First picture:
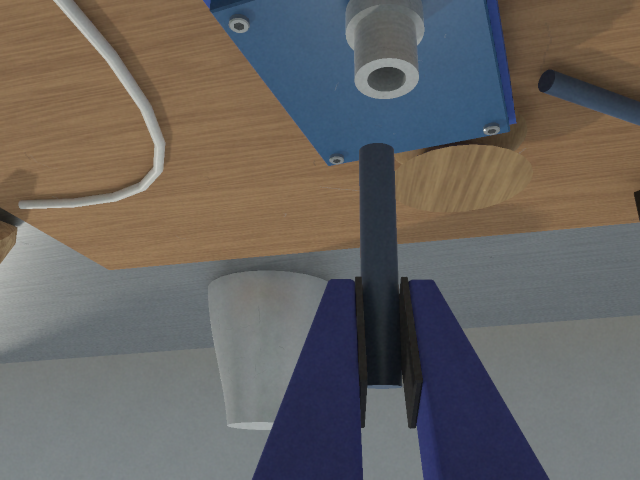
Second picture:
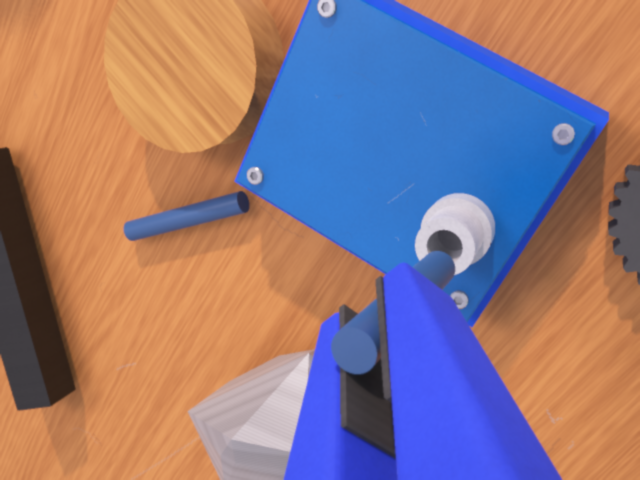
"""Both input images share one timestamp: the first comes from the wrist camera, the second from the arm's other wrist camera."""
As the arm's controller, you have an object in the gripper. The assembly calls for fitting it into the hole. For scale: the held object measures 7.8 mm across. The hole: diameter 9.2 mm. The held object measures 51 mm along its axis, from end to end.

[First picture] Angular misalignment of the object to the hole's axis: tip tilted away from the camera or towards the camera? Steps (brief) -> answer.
If it were straight, the object would be seen about 59° from end-on
It's seen about 62° from end-on
Its rear end leans 62 - 59 = 3° away from the camera, so its tip points towards the camera
So: towards
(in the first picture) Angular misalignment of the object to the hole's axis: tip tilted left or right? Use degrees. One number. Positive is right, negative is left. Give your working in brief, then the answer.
Tip at (376, 151)
50 mm back along its center line: (382, 381)
If it were straight, that would be at (383, 379)
The difference has a component of 1.3 px left
At about 5.23 px/mm, that's 1.3 / 5.23 = 0.2 mm
Its rear end leans asin(0.2 / 50) = 0° that way
So: 0
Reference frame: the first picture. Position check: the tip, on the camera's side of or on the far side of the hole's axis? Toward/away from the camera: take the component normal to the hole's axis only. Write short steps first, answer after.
The first picture: tip at (376, 151), hole at (386, 79)
The second picture: tip at (438, 267), hole at (444, 247)
Let g be the gap along the axis, d the offset away from the first picture's camera, and s the offset to the right in the first picture
s ≈ -2.9 mm
In the first picture it looks 15.2 mm out along the axis: 0.79 g + 0.61 d + 0.01 s = 15.2
In the second picture it looks 1.7 mm across the axis (right is positive): -0.99 d - 0.16 s = 1.7
Solving: g = 20.2 mm, d = -1.2 mm
So: camera's side
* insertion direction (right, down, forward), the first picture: [0.01, -0.92, 0.38]
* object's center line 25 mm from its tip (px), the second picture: (404, 301)
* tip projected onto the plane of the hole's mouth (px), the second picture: (456, 243)
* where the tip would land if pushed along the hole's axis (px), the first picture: (374, 77)
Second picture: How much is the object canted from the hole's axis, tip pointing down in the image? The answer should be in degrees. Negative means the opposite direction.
3
